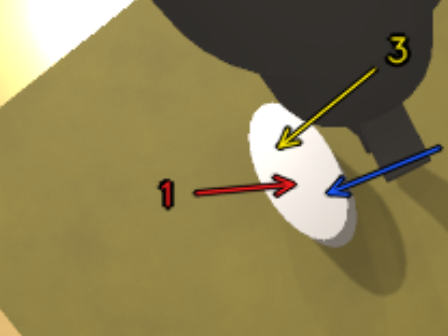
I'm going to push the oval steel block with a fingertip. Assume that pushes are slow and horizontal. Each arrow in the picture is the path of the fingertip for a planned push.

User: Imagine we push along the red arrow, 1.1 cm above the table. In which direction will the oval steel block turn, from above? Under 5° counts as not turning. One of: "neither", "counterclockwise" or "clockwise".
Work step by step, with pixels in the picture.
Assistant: The push goes from (196, 193) to (292, 184).
In the picture, it goes mostly right.
The center of mass is at (305, 178). Projected to the push's height, it's at (309, 182).
The push's line passes through the center of mass.
Pushing right, through the center of mass, slides it with almost no turn.
Answer: neither
